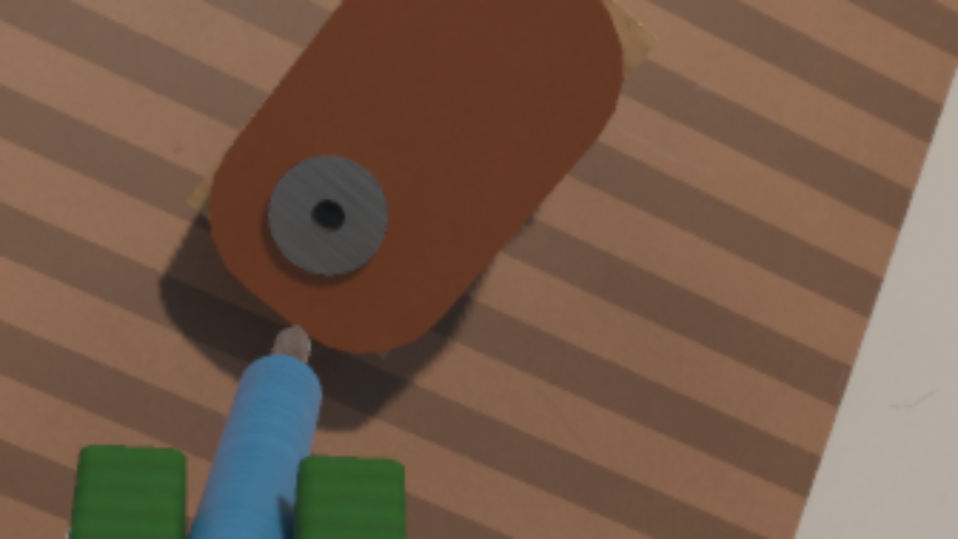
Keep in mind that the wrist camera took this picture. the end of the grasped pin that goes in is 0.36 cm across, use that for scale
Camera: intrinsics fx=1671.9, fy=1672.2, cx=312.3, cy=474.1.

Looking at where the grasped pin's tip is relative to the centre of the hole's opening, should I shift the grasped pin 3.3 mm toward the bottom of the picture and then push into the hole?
Not yet. That move goes the wrong way. Swing the grasped pin's rear end 3° toward the top of the picture, pivoting on its tip. Shift the grasped pin 3.3 mm toward the top of the picture. Then push it straight in.
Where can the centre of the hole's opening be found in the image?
(327, 216)
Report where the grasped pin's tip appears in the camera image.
(297, 327)
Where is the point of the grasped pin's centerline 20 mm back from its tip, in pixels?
(277, 400)
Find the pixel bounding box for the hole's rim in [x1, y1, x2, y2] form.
[310, 199, 344, 233]
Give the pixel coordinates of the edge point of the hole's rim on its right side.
(344, 217)
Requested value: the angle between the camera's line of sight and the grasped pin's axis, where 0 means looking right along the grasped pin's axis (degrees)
20
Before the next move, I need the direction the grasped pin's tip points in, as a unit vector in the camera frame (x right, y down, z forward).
[0.08, -0.42, 0.91]
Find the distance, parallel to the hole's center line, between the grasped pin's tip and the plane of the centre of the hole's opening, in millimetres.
Can't tell exactly from nearly end-on: roughly 19 to 40 mm. A side view would help.
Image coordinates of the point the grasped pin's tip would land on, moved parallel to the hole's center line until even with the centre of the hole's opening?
(328, 243)
